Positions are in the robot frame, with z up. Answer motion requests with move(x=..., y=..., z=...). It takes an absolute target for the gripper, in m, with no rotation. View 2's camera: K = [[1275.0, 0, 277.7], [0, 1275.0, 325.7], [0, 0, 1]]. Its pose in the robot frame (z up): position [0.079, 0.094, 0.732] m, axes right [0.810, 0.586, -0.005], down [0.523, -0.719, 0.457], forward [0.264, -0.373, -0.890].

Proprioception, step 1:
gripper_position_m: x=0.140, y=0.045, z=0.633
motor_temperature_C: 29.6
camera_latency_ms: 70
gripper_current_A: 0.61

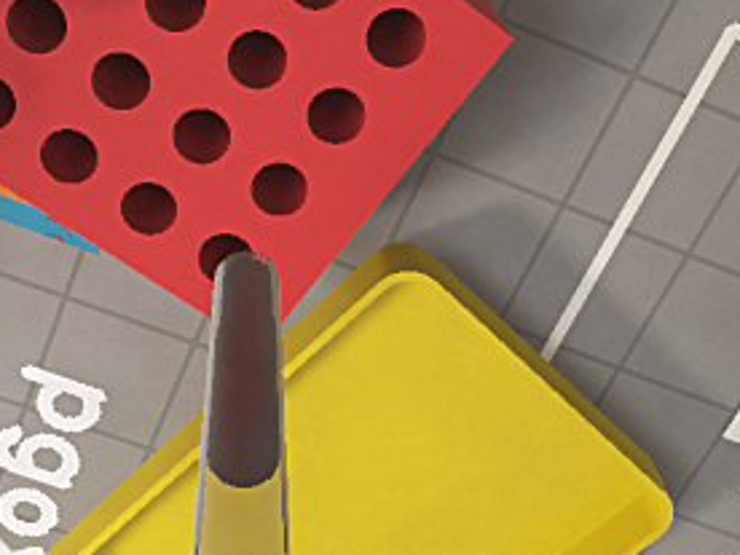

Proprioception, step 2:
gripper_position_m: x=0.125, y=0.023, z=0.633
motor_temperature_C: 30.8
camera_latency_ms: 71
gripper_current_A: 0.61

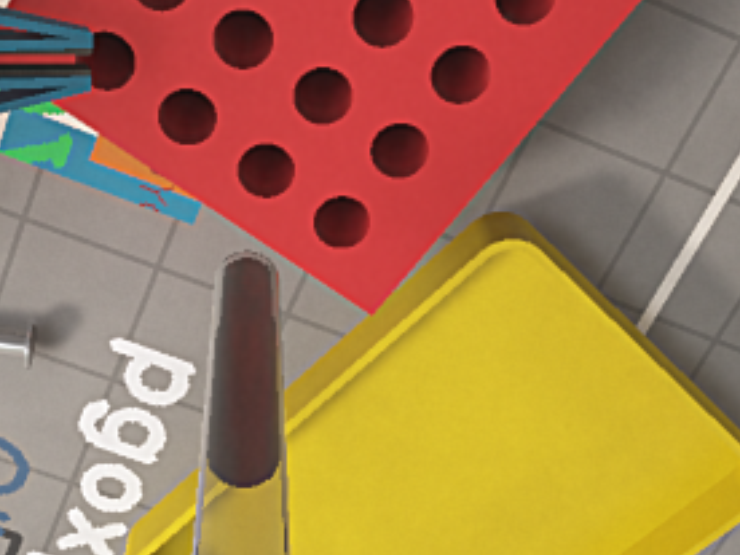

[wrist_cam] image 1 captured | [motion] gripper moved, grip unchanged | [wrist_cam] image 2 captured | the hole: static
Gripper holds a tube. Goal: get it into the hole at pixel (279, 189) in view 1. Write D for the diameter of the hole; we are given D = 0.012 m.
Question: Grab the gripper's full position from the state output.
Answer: x=0.125, y=0.023, z=0.633

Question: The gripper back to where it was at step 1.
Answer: move(x=0.140, y=0.045, z=0.633)
